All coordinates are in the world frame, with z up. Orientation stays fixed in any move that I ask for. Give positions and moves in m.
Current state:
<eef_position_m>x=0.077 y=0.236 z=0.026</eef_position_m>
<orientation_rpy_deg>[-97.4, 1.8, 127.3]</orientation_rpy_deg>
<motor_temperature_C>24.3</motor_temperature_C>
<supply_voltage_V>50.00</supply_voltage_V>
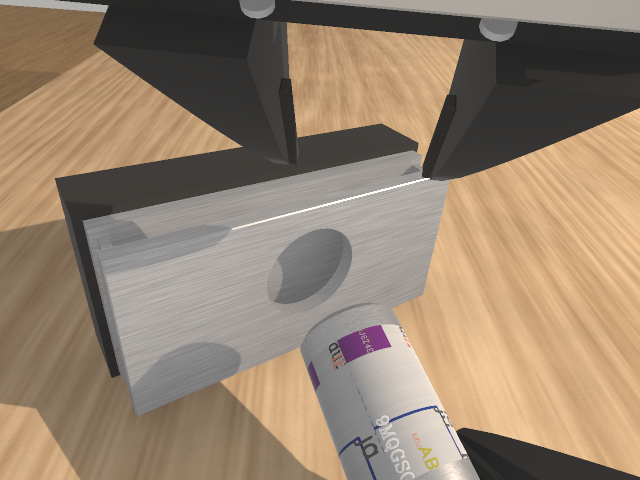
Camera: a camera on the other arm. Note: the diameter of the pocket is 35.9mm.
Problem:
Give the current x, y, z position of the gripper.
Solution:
x=0.077 y=0.236 z=0.026

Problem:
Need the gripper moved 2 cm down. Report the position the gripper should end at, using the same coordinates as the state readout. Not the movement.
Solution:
x=0.077 y=0.236 z=0.006
